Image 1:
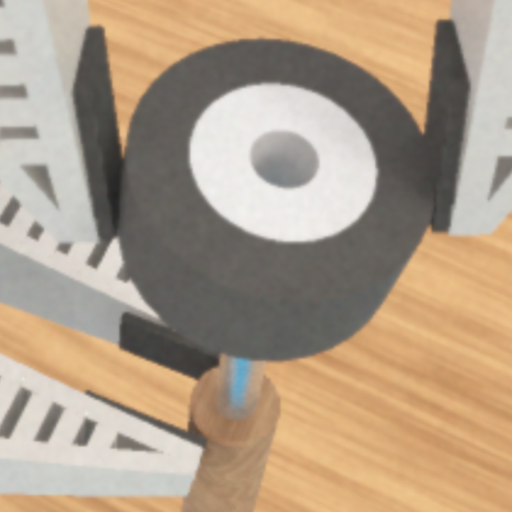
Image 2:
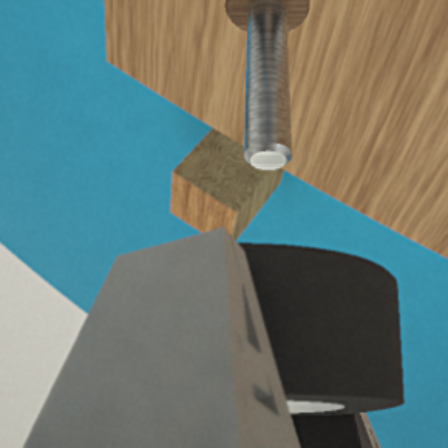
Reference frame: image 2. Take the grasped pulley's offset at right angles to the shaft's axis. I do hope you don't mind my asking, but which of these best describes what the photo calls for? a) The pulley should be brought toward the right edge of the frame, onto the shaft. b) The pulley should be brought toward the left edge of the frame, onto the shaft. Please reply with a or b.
a
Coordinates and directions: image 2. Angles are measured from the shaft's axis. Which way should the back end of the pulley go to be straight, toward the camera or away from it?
Toward the camera, by 6°.
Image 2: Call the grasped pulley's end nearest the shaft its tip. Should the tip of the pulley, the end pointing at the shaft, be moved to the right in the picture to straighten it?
No
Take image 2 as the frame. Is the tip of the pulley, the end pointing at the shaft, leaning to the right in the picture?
Yes
